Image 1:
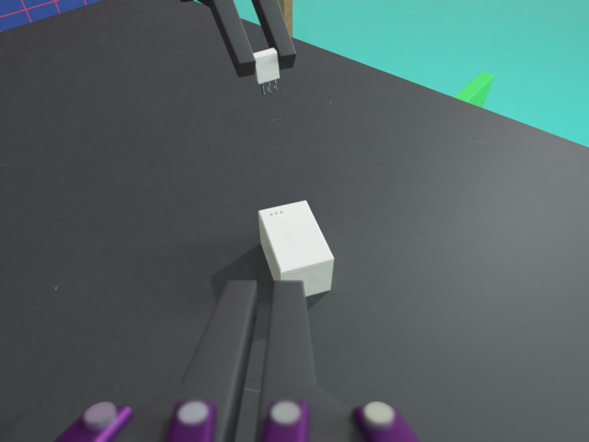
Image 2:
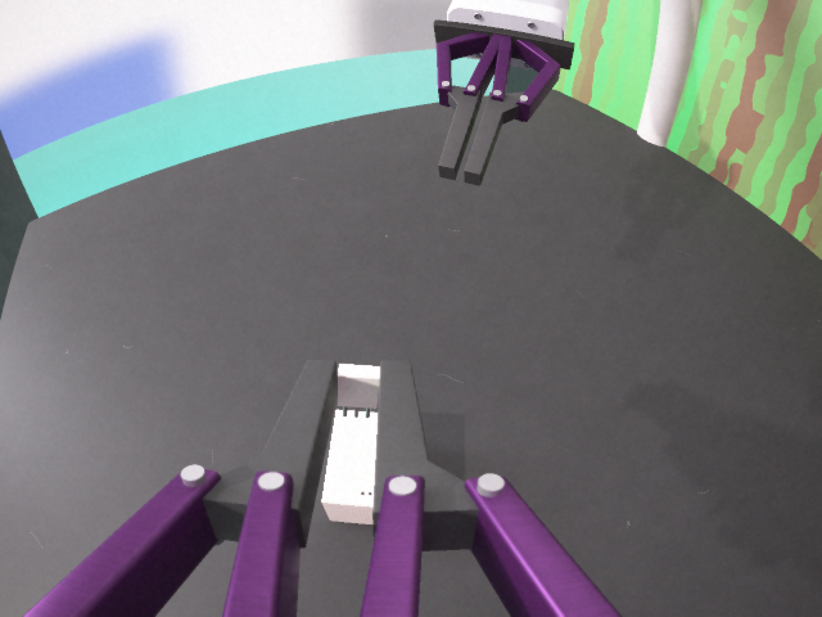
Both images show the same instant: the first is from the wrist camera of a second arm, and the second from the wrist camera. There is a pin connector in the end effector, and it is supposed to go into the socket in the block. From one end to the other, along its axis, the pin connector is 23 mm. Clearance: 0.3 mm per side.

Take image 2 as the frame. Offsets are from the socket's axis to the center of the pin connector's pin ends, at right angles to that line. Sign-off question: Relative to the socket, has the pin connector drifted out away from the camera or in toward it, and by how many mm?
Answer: In toward the camera, 4.8 mm
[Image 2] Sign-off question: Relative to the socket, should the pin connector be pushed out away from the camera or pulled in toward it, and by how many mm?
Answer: Out away from the camera, 4.8 mm
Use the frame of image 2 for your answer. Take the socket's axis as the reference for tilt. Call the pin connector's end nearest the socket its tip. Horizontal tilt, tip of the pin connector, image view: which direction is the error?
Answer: Left
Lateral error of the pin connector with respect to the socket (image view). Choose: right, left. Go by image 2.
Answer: Left
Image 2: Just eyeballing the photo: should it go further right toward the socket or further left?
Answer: It should go further right.
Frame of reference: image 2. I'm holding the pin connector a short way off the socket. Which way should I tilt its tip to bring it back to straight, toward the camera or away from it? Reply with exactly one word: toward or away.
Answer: away
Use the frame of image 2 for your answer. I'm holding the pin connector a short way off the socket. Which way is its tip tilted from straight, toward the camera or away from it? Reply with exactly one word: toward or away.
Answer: toward
